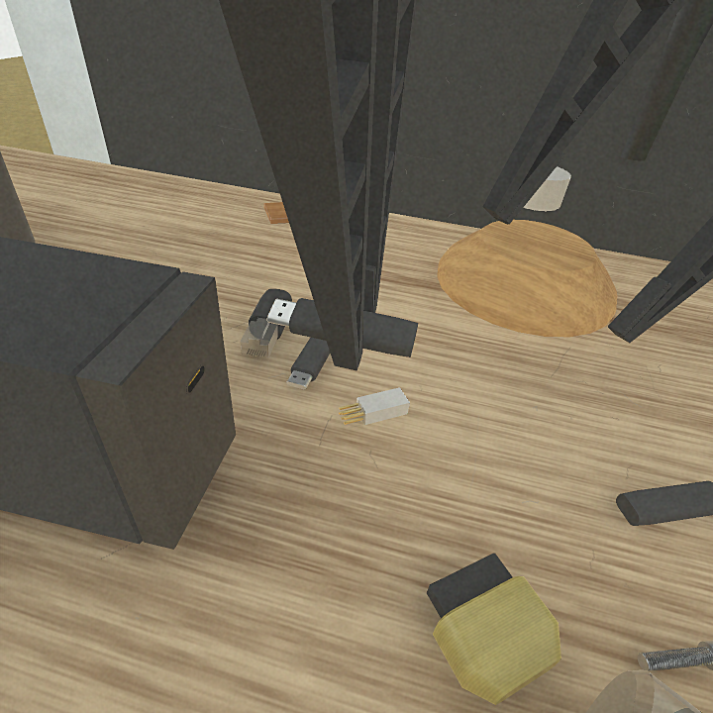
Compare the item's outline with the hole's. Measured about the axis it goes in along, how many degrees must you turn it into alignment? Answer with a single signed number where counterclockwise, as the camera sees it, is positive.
-17 degrees
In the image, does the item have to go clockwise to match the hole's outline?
Yes.
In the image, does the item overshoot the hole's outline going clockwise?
No.
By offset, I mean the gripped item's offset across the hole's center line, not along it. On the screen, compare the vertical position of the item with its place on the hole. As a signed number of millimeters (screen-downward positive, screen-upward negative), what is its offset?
-21 mm
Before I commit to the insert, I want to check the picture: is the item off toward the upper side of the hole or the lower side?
It's off toward the upper side in the picture.
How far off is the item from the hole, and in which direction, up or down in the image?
21 mm up
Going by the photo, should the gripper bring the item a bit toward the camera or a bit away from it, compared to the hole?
A bit toward the camera, 22 mm.
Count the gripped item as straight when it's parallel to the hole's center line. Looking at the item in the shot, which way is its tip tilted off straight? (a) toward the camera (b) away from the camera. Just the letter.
b
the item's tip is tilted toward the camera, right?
no
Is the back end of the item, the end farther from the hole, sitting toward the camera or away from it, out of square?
Toward the camera
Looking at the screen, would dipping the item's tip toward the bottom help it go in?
Yes
